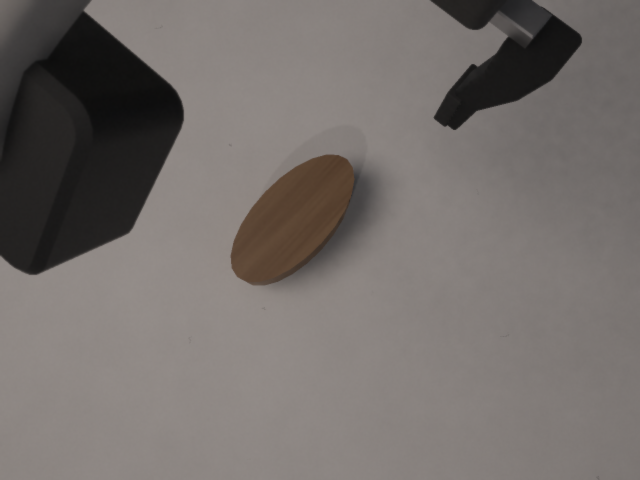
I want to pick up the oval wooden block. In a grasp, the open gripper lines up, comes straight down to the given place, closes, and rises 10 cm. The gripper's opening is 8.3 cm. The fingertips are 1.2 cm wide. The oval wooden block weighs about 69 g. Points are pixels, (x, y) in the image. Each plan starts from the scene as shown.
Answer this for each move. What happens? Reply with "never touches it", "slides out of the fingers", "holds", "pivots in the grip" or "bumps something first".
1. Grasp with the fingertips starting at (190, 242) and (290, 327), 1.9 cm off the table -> slides out of the fingers
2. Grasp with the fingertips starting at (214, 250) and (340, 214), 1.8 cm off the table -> bumps something first
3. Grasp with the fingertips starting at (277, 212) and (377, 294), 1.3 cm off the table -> bumps something first
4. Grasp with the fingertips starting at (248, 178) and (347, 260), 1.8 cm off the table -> holds
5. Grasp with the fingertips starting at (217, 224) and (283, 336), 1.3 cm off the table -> slides out of the fingers
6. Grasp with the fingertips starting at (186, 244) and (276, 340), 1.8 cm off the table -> never touches it
